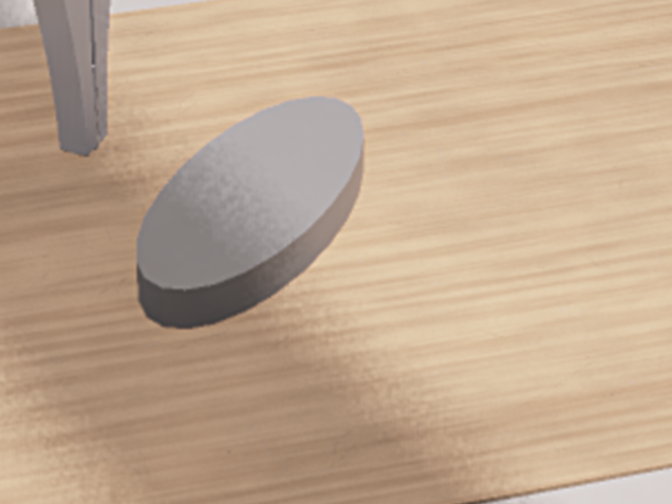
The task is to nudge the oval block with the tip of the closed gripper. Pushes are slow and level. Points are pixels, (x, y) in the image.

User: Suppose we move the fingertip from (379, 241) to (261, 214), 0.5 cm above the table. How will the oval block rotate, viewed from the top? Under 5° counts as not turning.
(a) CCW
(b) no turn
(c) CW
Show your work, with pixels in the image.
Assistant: In the image, it goes mostly left.
The center of mass is at (254, 205). Projected to the push's height, it's at (254, 212).
The push's line passes through the center of mass.
Pushing left, through the center of mass, slides it with almost no turn.
Answer: b
